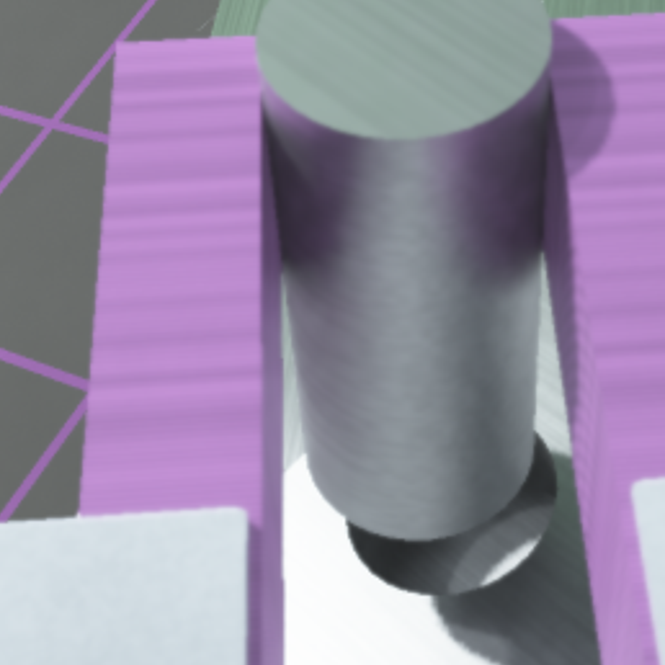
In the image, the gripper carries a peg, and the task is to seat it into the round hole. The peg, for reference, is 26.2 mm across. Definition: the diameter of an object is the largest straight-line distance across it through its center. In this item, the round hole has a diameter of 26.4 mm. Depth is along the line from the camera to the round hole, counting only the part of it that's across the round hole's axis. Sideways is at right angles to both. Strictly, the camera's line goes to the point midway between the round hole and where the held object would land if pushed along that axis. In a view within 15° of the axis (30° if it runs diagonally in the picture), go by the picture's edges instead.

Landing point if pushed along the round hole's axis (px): (450, 503)
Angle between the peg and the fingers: 90.0°
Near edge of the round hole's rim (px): (492, 581)
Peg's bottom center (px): (419, 441)
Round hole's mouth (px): (450, 496)

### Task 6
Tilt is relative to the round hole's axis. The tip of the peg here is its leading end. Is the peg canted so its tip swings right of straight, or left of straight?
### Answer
Left

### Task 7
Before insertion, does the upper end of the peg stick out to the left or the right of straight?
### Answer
right

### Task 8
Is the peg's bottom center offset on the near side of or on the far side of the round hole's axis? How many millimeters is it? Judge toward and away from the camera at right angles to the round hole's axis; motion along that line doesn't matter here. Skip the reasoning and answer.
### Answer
Near side, 1 mm

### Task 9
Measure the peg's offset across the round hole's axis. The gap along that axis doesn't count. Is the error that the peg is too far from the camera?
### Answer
No
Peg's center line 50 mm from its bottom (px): (407, 130)
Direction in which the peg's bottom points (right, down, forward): [0.01, 0.68, 0.74]
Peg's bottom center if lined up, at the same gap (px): (418, 433)
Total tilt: 14.4°
